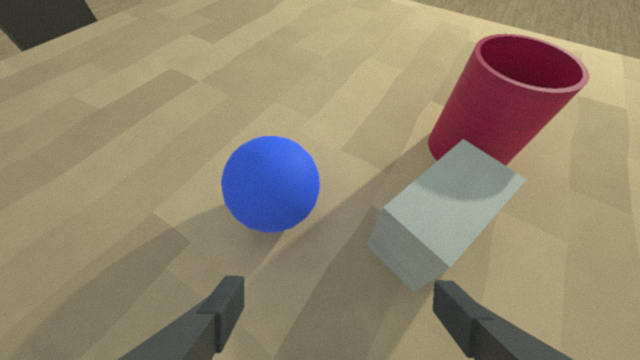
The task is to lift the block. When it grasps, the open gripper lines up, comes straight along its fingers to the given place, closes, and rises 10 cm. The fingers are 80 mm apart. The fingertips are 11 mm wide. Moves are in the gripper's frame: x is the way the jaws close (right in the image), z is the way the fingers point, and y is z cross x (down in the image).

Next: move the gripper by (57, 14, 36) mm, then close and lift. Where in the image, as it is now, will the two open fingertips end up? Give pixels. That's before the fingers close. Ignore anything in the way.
(364, 284) and (504, 287)

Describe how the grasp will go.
It slips out as the fingers close.
